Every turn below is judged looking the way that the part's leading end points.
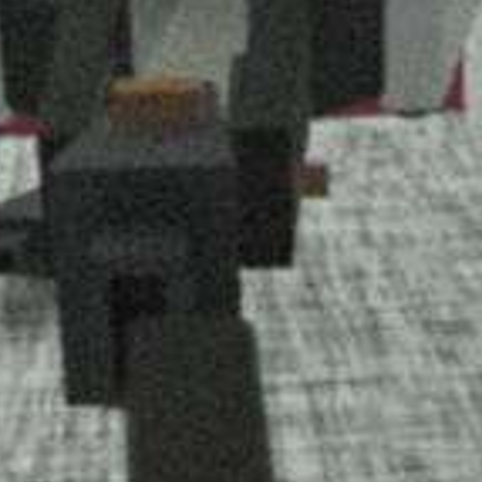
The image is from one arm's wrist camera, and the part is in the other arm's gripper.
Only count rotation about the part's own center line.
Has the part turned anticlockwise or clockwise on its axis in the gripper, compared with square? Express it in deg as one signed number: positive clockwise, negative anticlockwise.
0
